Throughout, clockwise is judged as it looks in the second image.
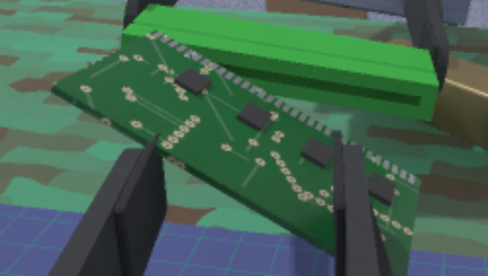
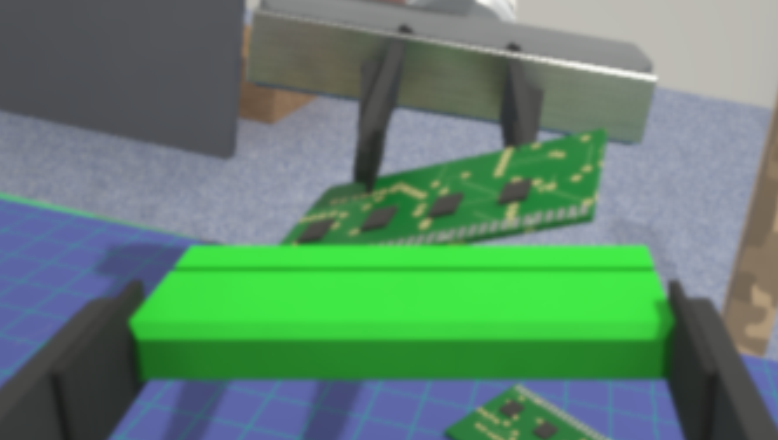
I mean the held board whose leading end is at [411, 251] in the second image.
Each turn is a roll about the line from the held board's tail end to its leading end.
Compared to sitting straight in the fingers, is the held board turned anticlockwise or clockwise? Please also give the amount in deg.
27.8° anticlockwise

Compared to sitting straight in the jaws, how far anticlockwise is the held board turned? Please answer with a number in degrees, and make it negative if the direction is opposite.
27.8
